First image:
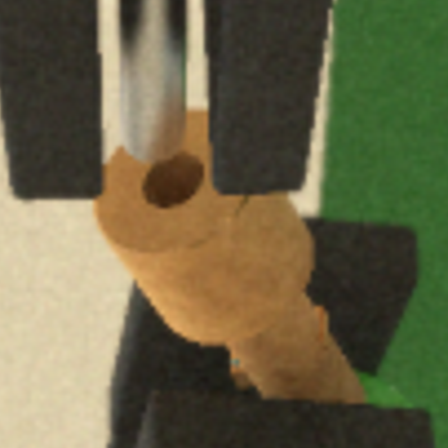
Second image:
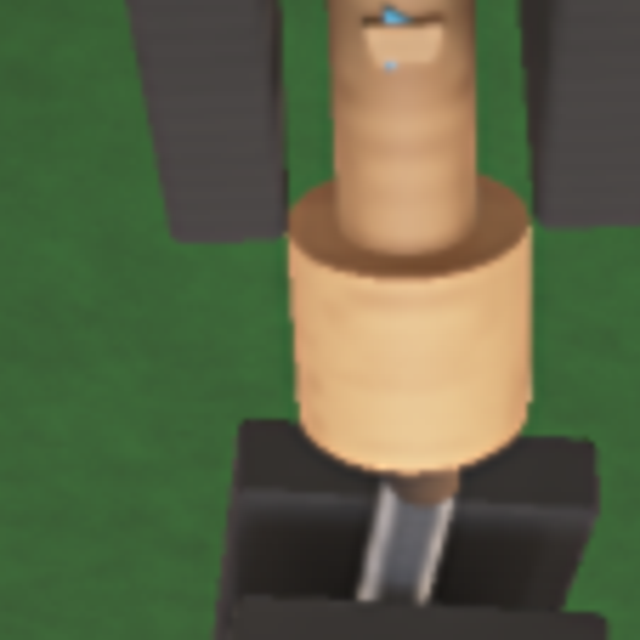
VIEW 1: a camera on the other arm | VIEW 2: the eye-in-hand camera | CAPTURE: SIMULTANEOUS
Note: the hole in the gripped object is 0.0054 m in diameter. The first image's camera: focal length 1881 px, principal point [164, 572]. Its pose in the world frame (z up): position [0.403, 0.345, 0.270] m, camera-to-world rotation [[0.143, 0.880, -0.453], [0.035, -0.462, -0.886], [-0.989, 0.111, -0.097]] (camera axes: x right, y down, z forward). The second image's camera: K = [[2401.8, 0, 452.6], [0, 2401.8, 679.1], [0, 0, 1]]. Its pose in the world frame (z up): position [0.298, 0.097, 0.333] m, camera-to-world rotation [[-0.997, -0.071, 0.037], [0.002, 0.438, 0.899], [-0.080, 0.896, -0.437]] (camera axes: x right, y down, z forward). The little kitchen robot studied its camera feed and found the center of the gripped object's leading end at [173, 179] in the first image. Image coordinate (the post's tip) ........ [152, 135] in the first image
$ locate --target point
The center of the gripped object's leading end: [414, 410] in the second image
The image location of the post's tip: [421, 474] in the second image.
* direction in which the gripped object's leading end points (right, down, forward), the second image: [0.02, 0.78, 0.63]
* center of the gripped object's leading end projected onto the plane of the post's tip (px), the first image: [174, 147]
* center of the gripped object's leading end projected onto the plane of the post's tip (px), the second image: [404, 452]

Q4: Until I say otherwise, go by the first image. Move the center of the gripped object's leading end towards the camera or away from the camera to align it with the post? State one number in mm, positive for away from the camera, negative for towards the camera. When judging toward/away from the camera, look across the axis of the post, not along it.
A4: 1.1

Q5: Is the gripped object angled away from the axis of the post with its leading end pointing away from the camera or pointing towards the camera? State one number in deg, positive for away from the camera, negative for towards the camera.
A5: 7.6
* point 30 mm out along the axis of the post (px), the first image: [152, 310]
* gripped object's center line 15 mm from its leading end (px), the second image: [407, 196]

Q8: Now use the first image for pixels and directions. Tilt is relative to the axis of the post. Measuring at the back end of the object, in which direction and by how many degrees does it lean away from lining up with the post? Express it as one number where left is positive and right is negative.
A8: -23.6°

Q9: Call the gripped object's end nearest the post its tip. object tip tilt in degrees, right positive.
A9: -23.6
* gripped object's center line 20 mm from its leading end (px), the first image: [260, 311]
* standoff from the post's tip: 4.9 mm
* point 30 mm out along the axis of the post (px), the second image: [496, 174]

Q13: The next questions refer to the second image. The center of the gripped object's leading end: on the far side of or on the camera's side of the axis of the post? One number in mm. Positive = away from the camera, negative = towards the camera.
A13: 1.3

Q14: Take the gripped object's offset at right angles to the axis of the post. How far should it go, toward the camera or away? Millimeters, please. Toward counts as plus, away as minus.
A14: +1.3 mm
